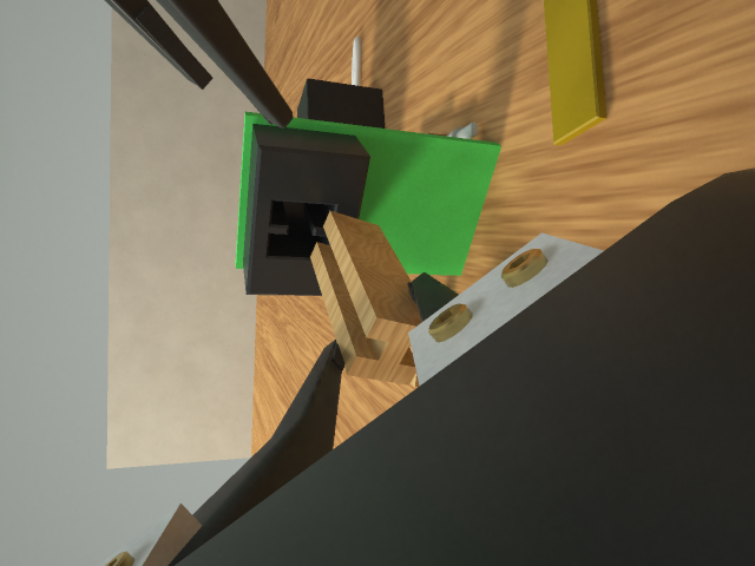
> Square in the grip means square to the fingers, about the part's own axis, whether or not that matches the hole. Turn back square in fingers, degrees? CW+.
+31°
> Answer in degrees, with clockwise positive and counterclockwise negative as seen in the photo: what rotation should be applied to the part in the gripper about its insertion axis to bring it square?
+31°
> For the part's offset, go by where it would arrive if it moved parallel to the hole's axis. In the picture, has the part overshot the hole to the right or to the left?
It has overshot to the right.
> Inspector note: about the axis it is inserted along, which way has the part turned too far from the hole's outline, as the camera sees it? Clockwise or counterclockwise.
clockwise
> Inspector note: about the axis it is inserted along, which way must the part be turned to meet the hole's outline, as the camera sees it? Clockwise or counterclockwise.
counterclockwise
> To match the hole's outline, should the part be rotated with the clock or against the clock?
against
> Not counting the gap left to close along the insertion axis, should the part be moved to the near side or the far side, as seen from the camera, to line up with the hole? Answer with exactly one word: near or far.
near
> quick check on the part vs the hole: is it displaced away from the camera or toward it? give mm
away from the camera, 5.9 mm
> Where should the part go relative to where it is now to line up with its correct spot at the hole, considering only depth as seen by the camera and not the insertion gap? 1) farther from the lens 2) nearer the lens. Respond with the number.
2
